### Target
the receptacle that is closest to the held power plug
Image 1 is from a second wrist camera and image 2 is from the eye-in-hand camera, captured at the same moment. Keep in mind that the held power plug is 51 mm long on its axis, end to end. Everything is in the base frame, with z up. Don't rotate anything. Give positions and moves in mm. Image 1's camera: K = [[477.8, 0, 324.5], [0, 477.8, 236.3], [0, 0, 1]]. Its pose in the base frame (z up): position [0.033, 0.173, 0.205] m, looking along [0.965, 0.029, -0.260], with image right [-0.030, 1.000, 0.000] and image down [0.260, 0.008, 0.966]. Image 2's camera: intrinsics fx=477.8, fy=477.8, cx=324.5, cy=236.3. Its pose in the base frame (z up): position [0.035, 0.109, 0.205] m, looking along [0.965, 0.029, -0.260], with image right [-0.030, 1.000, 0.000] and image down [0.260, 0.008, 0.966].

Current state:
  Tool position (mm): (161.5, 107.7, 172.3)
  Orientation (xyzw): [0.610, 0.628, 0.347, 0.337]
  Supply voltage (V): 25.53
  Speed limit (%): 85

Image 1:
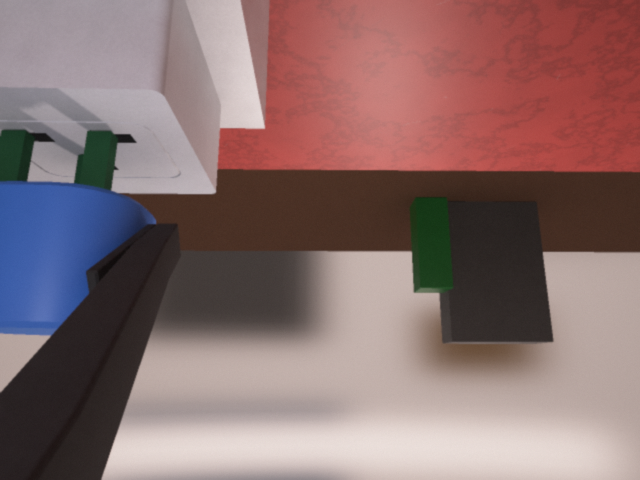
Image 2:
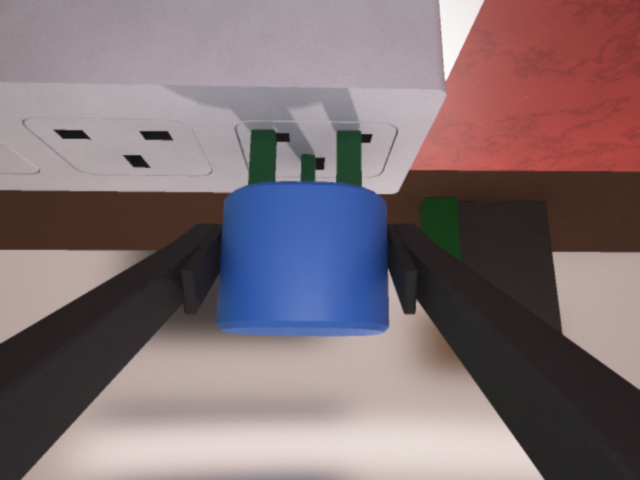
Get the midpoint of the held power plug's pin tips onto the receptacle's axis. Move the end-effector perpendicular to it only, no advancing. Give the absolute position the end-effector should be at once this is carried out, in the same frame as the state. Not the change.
(165.1, 110.1, 172.3)
